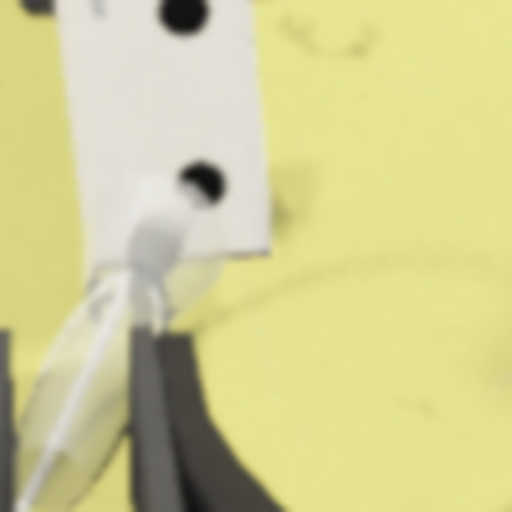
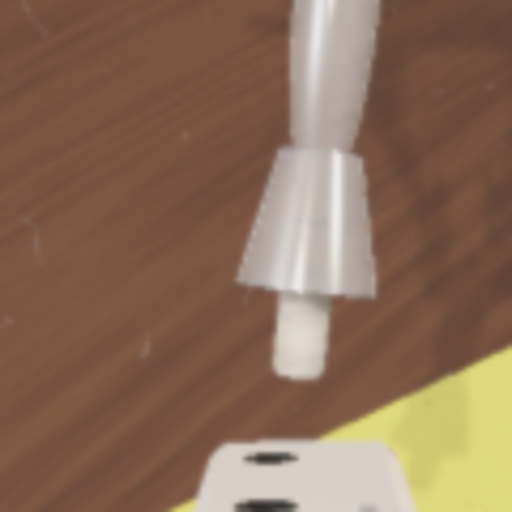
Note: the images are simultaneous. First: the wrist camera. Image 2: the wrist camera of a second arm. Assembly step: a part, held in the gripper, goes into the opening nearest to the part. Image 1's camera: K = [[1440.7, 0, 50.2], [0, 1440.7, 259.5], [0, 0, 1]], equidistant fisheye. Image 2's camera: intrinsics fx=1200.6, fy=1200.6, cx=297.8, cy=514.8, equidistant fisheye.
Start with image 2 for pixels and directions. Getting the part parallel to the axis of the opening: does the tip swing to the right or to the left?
right

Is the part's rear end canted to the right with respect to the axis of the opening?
yes

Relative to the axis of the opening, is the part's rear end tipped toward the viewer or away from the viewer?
away

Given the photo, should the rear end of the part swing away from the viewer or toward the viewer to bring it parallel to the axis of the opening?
toward
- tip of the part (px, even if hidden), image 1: [171, 210]
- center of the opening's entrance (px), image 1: [201, 185]
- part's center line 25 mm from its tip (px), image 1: [133, 292]
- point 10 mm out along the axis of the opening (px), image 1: [198, 209]
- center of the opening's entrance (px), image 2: [271, 458]
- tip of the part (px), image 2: [297, 374]
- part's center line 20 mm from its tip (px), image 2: [314, 213]
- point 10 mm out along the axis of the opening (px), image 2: [269, 379]
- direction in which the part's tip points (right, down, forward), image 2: [-0.10, 0.97, 0.23]
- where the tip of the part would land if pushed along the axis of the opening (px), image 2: [298, 458]
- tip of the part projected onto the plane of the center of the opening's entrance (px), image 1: [175, 185]

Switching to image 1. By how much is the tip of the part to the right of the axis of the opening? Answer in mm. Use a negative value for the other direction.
-3.4

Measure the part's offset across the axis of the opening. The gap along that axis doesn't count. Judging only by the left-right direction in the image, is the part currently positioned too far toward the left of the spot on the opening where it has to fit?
Yes
